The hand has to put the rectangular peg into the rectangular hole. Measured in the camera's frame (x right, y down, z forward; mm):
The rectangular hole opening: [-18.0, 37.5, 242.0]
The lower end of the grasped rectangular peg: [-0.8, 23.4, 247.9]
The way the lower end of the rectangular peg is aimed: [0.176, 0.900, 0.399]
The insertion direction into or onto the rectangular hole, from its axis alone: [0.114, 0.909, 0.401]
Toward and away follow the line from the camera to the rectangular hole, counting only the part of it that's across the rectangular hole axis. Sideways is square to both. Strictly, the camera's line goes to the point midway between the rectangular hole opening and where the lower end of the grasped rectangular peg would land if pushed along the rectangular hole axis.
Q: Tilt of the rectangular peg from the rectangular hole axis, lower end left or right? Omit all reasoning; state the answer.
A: Right
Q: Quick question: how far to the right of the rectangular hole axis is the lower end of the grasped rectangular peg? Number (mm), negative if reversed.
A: 19
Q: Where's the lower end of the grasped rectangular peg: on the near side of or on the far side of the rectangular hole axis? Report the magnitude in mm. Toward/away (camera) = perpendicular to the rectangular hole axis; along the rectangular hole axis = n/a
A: Far side, 9 mm
